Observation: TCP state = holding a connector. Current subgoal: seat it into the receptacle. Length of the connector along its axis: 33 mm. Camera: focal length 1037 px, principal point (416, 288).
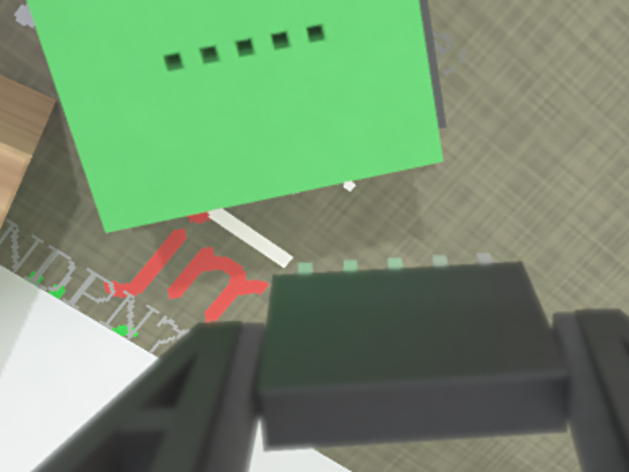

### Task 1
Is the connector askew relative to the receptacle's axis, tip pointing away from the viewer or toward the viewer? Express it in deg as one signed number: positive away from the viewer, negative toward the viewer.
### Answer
5
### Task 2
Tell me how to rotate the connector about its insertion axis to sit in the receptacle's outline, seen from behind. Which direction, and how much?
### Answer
Counterclockwise, 8 degrees
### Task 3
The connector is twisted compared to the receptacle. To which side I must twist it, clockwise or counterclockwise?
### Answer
Counterclockwise
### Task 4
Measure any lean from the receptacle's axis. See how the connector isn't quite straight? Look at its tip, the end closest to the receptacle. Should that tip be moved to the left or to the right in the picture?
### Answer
Left
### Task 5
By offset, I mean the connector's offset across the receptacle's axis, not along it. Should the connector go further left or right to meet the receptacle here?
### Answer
left
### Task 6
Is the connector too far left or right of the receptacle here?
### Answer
right
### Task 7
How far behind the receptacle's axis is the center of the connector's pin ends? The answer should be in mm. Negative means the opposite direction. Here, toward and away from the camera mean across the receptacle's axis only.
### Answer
16.3
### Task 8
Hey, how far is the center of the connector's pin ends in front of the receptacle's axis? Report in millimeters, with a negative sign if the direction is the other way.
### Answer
-16.3
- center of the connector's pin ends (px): (394, 264)
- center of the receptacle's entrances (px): (244, 48)
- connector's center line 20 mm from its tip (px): (406, 343)
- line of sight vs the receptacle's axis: 15°
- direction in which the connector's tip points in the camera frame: [-0.07, -0.41, 0.91]
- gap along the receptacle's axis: 42.0 mm
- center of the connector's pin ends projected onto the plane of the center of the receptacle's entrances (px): (353, 137)
